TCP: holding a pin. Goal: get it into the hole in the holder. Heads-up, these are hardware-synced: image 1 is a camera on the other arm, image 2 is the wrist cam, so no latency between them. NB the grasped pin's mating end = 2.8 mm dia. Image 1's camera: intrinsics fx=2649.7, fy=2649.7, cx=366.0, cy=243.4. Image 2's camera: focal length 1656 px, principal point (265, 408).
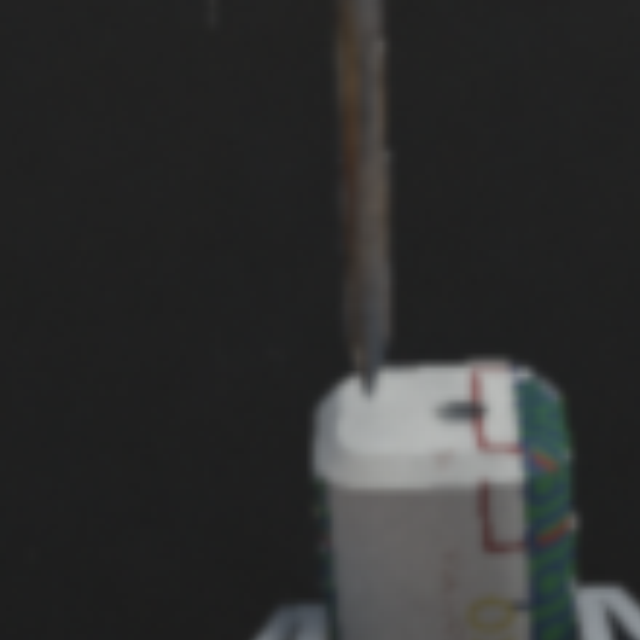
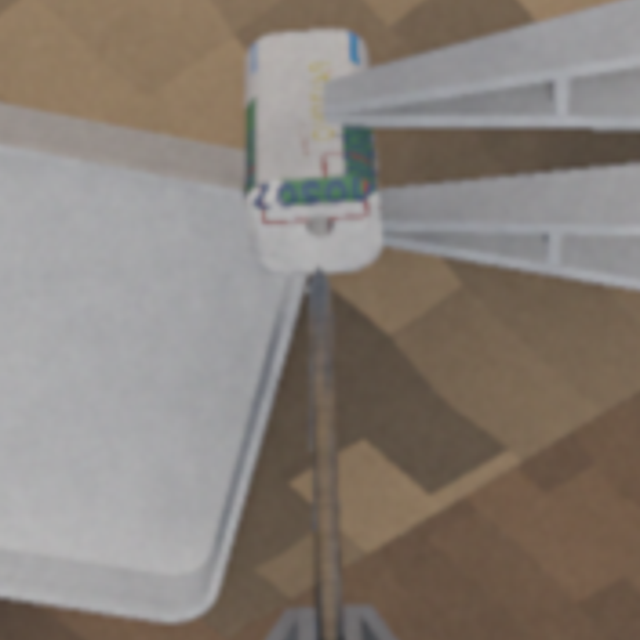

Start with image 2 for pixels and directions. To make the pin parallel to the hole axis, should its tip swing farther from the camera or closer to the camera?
closer

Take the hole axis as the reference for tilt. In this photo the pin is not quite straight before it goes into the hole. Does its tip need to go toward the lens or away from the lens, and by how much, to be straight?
Toward the lens, 2°

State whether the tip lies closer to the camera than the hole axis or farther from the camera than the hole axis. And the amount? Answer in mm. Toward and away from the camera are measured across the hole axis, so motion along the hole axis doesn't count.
5.6 mm farther

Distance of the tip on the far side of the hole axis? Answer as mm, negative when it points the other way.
5.6
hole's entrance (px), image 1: (460, 411)
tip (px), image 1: (369, 396)
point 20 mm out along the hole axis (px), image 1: (442, 101)
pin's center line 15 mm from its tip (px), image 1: (362, 165)
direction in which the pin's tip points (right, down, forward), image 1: [0.03, 0.95, 0.32]
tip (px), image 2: (318, 266)
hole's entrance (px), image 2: (320, 226)
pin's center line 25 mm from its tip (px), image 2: (322, 403)
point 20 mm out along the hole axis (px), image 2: (324, 336)
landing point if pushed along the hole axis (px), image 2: (318, 260)
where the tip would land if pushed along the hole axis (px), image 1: (370, 413)
